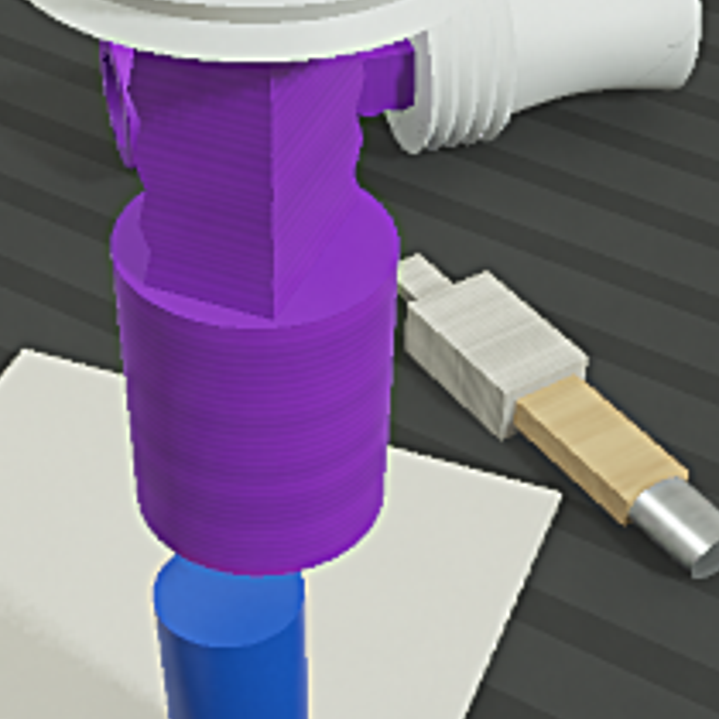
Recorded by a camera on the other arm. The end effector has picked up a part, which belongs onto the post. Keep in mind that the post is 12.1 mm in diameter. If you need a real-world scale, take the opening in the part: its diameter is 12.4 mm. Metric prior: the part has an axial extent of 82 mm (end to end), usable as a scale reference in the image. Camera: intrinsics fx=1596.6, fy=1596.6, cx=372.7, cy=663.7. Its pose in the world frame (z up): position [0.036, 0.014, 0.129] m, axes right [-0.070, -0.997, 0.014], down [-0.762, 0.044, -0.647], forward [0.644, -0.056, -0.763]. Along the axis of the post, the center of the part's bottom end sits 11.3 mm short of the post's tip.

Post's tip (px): (229, 589)
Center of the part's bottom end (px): (261, 490)
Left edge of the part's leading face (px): (136, 495)
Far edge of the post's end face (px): (225, 535)
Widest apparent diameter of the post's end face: 153 px
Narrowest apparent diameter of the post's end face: 111 px
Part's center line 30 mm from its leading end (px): (253, 116)
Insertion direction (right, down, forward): [-0.01, 0.65, 0.76]
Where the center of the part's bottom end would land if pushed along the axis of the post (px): (266, 594)
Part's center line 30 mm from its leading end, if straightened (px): (241, 119)
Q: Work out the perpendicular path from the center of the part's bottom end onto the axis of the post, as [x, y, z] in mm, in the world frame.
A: [0.7, 3.0, 0.0]
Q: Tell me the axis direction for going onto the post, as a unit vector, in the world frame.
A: [0.00, 0.00, -1.00]
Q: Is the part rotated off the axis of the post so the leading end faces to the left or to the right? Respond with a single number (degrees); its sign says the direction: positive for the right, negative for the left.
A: -1.4
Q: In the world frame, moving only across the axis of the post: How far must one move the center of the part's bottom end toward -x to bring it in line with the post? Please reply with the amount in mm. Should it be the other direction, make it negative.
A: -1
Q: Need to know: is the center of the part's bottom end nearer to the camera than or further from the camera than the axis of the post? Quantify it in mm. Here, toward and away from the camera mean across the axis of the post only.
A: Nearer, 1 mm
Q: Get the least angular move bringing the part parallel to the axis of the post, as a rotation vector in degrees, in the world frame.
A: [-1, -1, 0]
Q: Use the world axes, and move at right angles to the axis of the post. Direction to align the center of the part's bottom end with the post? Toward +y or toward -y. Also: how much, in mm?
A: +y, 3 mm
